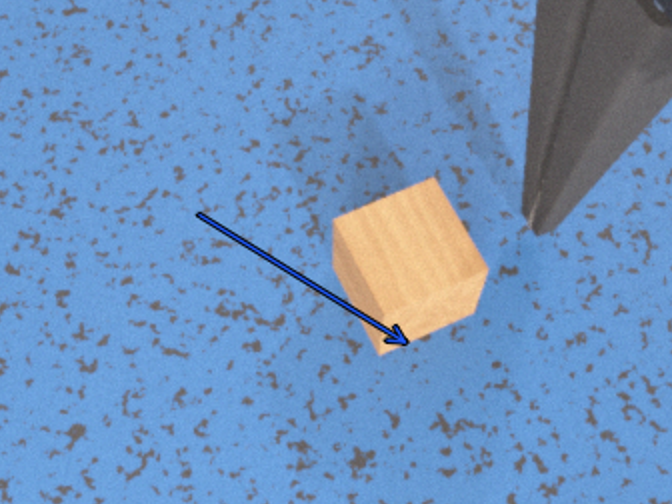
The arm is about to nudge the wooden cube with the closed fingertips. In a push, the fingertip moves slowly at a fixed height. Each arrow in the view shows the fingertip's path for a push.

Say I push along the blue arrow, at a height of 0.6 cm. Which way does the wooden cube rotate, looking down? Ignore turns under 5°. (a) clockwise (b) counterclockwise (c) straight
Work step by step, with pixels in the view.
The push goes from [198, 214] to [404, 342].
In the view, it goes mostly right.
The center of mass is at [405, 268]. Projected to the push's height, it's at [403, 280].
The push's line passes below the center of mass.
Pushing right, below the center of mass, turns it counterclockwise.
Answer: b
